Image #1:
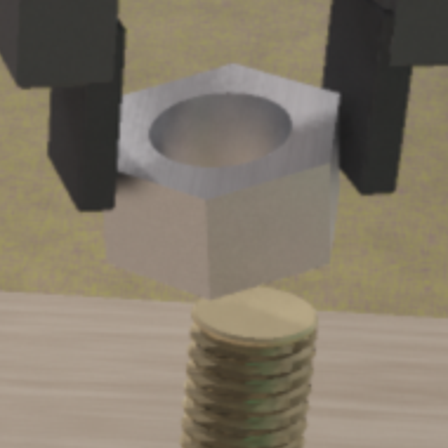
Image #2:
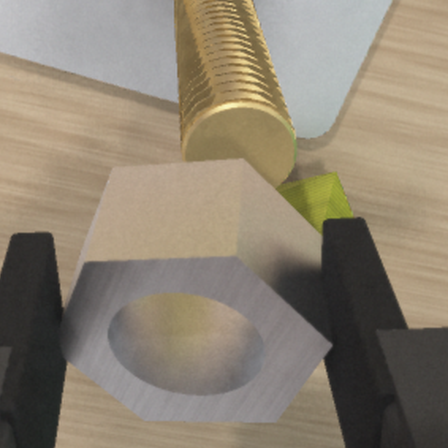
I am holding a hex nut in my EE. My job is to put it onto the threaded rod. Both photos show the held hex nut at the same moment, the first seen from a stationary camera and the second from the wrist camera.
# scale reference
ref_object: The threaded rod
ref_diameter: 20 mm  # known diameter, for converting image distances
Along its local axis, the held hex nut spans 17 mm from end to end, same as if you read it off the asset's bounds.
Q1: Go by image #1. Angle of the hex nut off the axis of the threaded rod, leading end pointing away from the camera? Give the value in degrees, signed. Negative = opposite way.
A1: 10
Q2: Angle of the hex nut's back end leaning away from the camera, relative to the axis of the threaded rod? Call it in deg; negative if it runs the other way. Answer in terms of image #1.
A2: -10
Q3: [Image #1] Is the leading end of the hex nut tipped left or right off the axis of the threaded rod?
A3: right
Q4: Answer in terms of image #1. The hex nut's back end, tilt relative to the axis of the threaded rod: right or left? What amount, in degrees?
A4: 6 degrees left
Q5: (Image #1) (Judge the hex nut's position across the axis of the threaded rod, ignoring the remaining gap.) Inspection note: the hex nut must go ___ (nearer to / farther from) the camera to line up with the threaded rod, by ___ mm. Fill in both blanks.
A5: Farther from, 6.7 mm
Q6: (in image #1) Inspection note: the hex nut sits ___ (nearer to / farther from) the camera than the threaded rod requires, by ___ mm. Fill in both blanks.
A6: Nearer to, 6.7 mm
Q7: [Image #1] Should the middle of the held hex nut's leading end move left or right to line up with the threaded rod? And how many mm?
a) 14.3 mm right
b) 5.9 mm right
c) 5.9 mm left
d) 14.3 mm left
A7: b
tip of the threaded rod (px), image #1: (255, 311)
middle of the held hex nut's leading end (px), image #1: (223, 229)
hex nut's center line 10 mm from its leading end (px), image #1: (221, 171)
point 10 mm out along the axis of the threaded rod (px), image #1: (261, 251)
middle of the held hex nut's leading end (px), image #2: (199, 244)
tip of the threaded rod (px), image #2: (239, 154)
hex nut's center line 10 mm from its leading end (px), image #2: (191, 300)
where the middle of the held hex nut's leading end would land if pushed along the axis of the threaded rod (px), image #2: (194, 179)
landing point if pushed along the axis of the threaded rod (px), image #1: (214, 327)
